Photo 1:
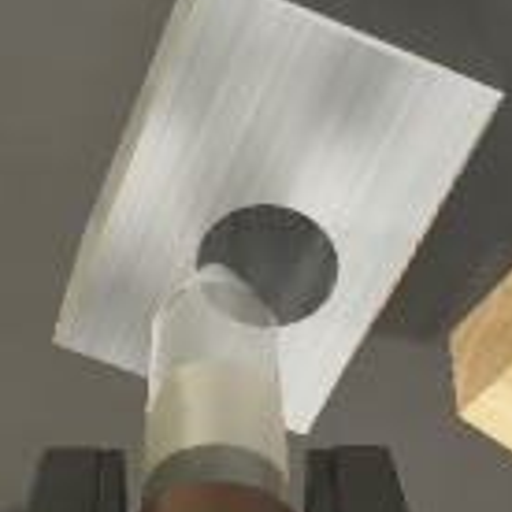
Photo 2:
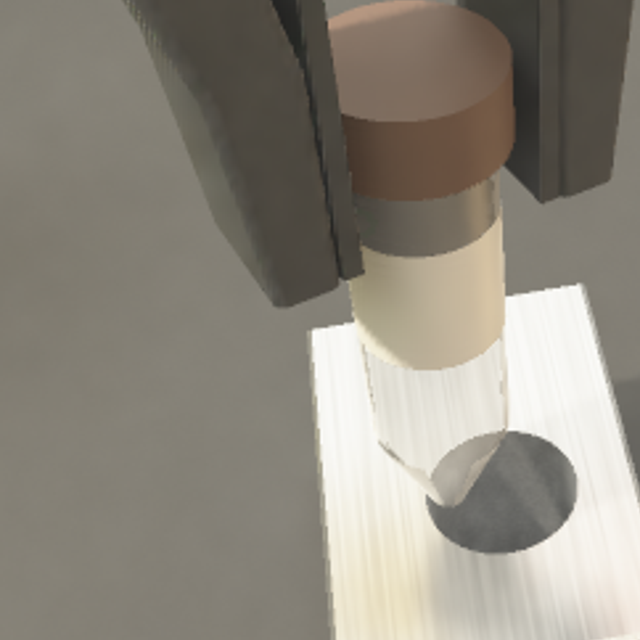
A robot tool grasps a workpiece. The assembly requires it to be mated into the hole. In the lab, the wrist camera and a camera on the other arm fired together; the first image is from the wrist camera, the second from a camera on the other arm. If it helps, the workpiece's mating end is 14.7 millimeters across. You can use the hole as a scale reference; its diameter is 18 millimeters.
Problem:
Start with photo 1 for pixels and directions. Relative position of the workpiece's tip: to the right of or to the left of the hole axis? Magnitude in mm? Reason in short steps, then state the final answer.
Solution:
Leading end at (214, 275), hole at (266, 268)
Gap along the axis ≈ 3.4 mm
Pushed straight in, it lands at (216, 261)
Its miss has a component of 50.4 px left
Scale that way ≈ 7.98 px/mm
Offset = 50.4 / 7.98 = 6.3 mm
Answer: 6.3 mm left
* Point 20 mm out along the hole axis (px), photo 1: (259, 359)
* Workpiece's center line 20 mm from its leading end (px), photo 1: (215, 370)
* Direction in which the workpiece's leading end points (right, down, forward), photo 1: [-0.01, -0.61, 0.79]
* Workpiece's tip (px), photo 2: (448, 494)
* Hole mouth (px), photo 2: (502, 490)
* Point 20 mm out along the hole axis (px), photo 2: (482, 378)
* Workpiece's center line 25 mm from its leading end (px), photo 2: (433, 339)
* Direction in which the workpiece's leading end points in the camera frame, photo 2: [-0.02, 0.66, 0.75]
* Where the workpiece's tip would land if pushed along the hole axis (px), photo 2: (452, 511)
